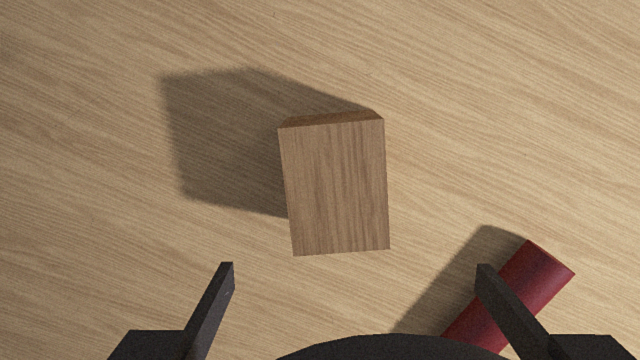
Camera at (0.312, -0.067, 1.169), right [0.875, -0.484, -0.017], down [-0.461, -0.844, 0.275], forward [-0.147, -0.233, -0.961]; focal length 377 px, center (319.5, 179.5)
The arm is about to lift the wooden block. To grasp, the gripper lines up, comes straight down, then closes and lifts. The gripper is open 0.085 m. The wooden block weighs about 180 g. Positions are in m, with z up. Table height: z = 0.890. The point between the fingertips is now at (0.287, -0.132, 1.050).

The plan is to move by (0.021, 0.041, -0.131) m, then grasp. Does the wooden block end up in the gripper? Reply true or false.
false

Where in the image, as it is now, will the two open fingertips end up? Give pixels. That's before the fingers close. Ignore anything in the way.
(275, 109) and (405, 109)

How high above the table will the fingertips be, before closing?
0.029 m

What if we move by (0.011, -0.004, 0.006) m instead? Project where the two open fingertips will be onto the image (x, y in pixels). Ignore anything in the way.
(265, 279) and (516, 280)

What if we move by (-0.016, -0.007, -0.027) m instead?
(227, 270) and (422, 271)

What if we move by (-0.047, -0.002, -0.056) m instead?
(184, 259) and (348, 261)

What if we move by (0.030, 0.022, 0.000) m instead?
(274, 182) and (532, 183)

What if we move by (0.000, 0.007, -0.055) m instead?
(252, 204) and (426, 205)

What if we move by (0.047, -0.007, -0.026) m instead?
(355, 206) and (565, 207)

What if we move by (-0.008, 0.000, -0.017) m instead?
(228, 260) and (439, 261)

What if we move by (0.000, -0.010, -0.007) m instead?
(253, 285) and (477, 286)
